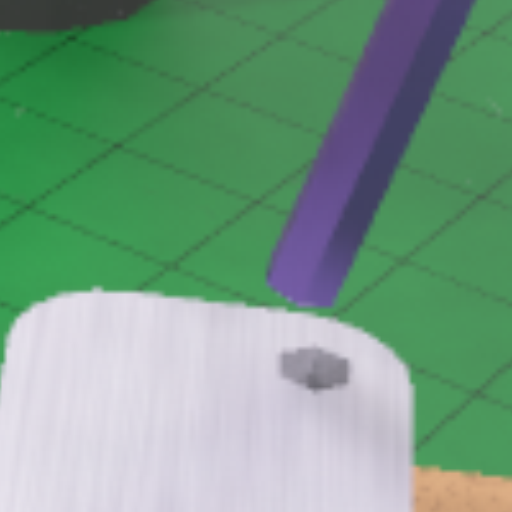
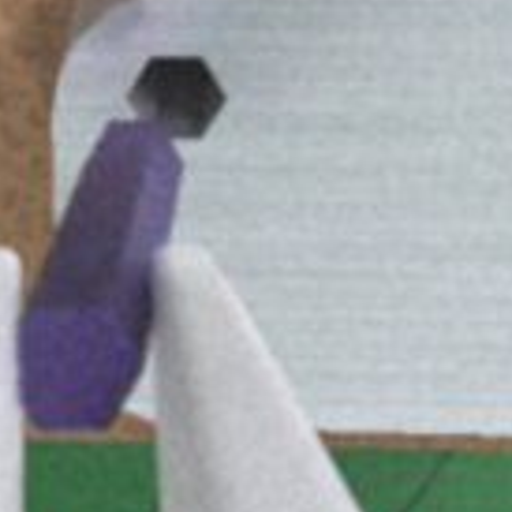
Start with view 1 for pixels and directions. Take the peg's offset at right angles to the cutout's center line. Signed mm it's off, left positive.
2.8 mm
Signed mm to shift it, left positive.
-2.8 mm
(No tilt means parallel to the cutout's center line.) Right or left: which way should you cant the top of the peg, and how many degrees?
Left, 13 degrees
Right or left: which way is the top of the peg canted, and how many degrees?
Right, 13 degrees
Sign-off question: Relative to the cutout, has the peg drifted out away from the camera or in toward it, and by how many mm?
Out away from the camera, 2.8 mm
